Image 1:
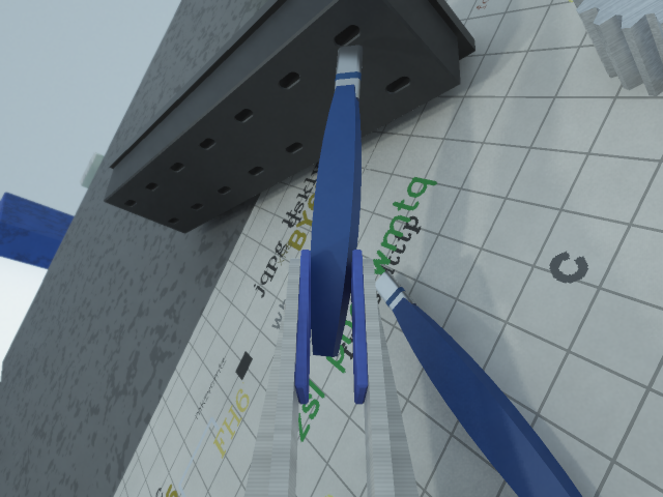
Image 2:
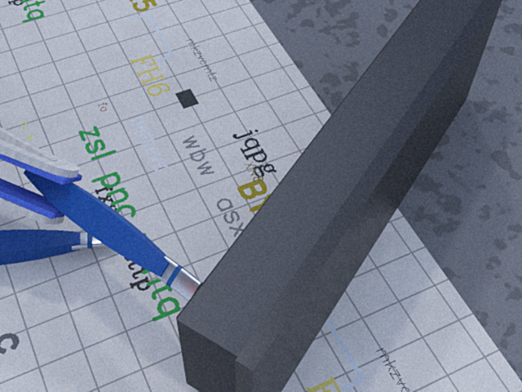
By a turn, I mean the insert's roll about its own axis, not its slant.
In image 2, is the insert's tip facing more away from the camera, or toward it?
toward

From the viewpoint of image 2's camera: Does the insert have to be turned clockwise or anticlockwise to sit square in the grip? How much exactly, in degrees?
16° anticlockwise

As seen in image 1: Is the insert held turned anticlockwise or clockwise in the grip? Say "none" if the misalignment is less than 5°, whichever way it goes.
anticlockwise
